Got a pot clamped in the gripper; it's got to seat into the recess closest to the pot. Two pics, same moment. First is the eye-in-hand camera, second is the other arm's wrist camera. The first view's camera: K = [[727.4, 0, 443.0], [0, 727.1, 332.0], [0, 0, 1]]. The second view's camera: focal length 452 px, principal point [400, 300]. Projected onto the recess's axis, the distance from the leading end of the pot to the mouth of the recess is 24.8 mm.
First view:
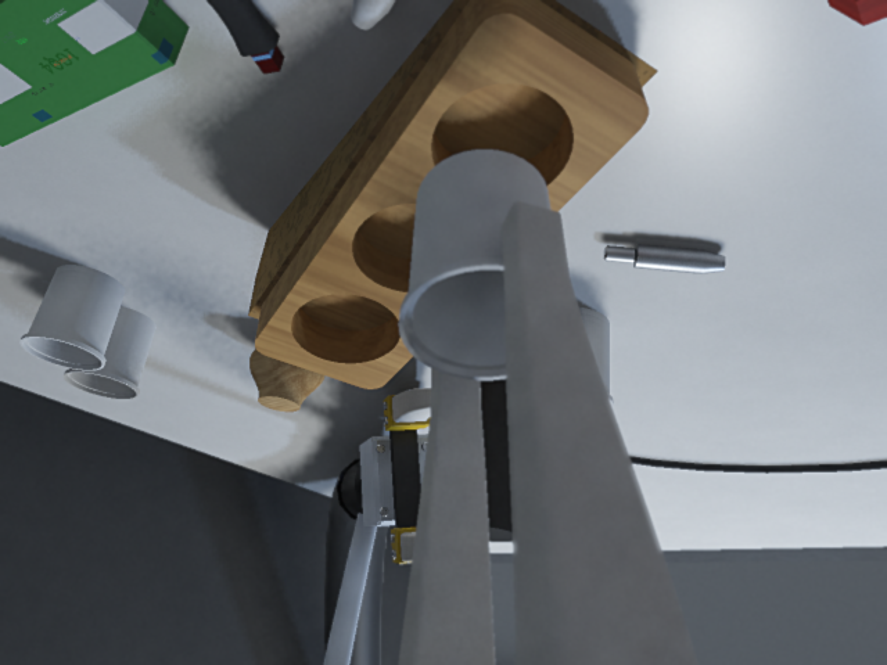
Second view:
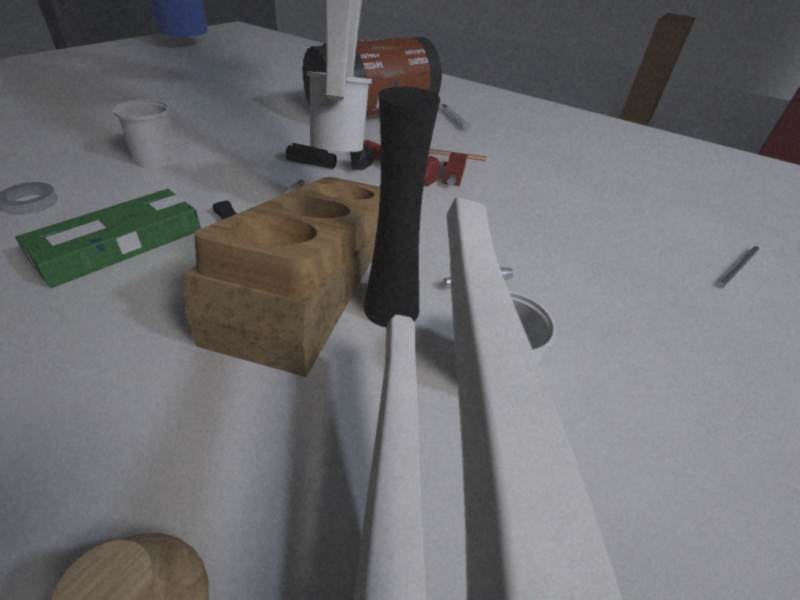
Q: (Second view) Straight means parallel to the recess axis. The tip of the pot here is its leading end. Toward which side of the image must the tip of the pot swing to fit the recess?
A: Left
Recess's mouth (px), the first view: [502, 147]
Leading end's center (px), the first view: [482, 204]
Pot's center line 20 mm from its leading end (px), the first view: [484, 266]
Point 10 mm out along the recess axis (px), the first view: [505, 172]
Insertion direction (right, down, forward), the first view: [-0.02, -0.78, 0.63]
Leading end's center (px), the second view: [336, 146]
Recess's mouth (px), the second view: [344, 191]
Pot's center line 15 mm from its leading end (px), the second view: [337, 118]
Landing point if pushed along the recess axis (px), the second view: [333, 189]
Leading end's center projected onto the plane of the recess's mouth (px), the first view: [476, 138]
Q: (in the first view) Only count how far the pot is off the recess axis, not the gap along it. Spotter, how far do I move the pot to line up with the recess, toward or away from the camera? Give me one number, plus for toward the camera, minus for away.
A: -3.6 mm
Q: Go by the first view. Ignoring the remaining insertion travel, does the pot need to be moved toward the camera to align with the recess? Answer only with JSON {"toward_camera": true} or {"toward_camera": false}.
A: {"toward_camera": false}
